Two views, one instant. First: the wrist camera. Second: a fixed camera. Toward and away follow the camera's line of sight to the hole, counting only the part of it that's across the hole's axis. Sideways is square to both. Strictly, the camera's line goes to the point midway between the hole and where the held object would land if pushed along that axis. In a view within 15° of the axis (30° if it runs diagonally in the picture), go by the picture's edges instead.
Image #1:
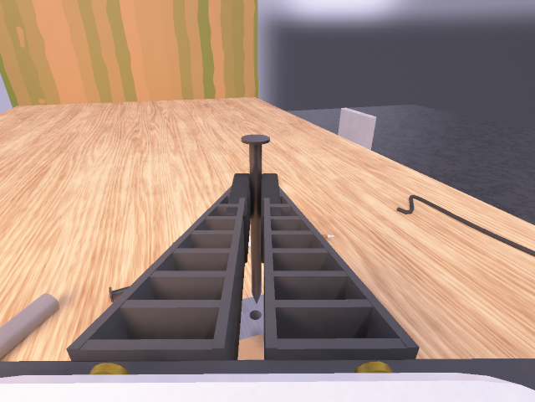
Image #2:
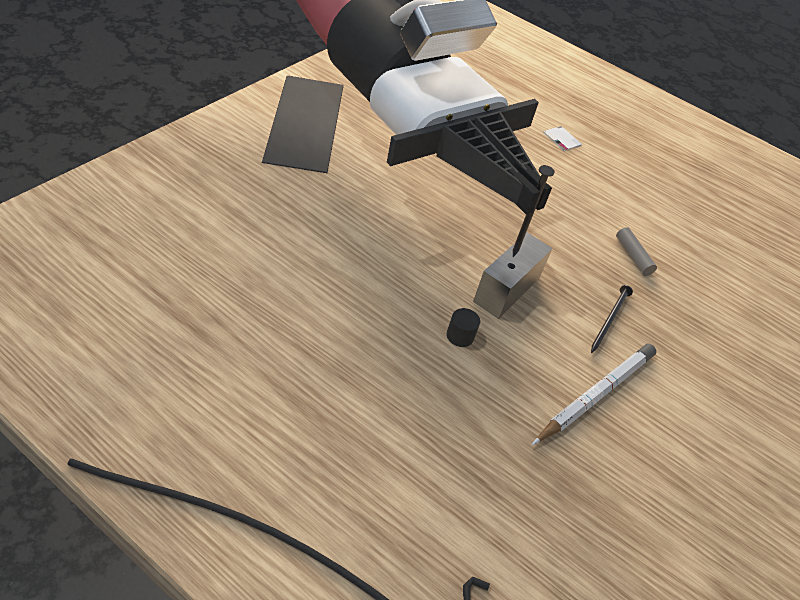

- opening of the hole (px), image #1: (255, 314)
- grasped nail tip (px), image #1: (256, 303)
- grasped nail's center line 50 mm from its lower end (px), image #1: (255, 211)
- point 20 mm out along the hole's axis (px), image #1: (255, 283)
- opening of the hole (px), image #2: (511, 266)
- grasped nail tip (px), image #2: (513, 256)
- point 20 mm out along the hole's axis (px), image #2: (518, 246)
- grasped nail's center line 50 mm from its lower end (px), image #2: (533, 205)
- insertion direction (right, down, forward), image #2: [-0.16, 0.66, 0.73]
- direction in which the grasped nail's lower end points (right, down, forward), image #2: [-0.16, 0.66, 0.73]
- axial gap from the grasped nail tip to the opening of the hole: 9 mm
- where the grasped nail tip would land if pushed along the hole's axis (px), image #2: (509, 265)
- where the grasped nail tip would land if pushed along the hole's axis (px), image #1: (256, 316)

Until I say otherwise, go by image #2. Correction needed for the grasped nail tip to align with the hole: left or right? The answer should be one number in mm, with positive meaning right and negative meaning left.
1

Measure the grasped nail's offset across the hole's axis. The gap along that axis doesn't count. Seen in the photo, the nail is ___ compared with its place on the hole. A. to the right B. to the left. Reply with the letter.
B

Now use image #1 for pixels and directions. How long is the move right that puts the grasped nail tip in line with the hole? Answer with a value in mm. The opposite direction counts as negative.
-1
